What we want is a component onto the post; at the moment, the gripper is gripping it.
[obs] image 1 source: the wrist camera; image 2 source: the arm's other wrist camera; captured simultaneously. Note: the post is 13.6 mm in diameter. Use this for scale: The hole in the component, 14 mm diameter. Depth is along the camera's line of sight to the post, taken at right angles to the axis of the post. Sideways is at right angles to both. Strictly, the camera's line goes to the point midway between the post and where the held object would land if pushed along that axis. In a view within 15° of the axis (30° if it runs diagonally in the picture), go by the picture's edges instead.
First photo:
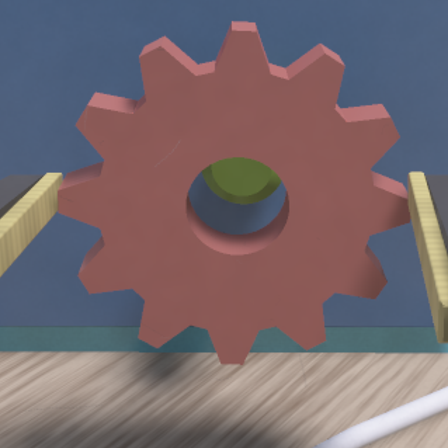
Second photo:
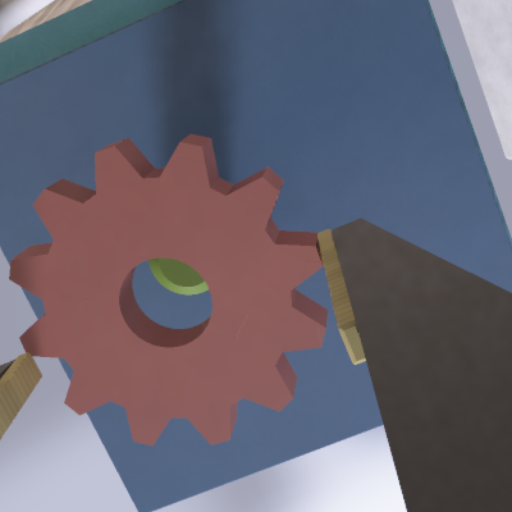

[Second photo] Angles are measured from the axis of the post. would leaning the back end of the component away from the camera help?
no
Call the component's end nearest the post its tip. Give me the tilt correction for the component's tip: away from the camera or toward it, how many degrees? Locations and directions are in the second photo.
Away from the camera, 4°
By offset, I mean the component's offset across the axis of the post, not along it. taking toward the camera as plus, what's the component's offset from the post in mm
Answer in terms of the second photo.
-1.0 mm
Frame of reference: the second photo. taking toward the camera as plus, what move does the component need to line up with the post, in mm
+1.0 mm
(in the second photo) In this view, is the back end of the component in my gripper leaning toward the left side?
Yes
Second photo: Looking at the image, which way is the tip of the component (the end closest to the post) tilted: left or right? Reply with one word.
right
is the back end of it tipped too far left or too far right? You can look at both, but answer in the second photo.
left
